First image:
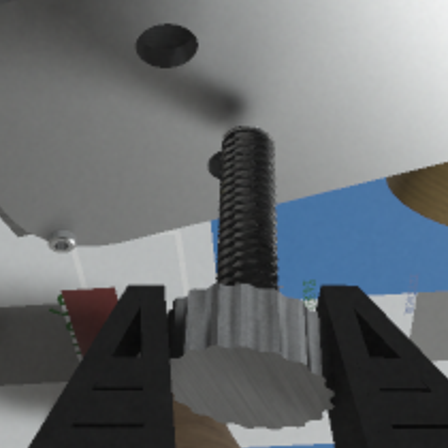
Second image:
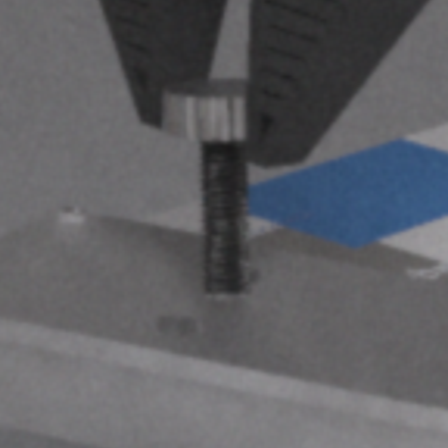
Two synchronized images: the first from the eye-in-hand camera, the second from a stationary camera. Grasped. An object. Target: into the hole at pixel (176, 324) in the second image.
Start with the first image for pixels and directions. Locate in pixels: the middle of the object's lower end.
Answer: [248, 141]
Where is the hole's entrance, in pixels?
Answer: [235, 164]
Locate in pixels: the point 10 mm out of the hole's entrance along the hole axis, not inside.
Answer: [243, 223]
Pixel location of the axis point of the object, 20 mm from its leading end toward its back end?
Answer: [247, 275]
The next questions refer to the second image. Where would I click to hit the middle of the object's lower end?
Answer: [227, 293]
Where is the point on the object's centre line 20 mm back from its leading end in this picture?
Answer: [224, 169]
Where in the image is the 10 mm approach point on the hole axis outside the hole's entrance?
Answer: [181, 264]
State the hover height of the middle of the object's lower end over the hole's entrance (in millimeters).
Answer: 3.4
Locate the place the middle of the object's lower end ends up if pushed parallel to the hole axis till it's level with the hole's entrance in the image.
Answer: [225, 314]
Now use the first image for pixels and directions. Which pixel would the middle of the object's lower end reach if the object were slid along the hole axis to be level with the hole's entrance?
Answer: [244, 122]
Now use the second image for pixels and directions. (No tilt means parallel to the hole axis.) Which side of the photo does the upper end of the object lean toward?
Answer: The left.
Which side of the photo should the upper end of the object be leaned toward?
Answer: The right.
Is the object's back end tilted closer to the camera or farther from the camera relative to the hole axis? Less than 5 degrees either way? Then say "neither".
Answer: Farther
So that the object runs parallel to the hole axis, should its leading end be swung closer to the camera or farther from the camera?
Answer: Farther
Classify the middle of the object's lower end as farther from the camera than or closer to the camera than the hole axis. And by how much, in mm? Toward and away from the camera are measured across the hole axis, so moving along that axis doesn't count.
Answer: 7.2 mm farther
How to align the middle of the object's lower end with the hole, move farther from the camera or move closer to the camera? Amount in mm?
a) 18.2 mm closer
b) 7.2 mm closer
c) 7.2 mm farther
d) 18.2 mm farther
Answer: b
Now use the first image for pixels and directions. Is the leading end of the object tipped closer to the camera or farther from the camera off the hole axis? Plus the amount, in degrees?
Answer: 2 degrees farther
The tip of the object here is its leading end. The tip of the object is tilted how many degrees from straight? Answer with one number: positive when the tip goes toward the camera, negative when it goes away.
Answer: -2°
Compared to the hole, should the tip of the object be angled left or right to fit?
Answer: Left.
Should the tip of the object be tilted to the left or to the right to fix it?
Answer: The tip should be tilted to the left.
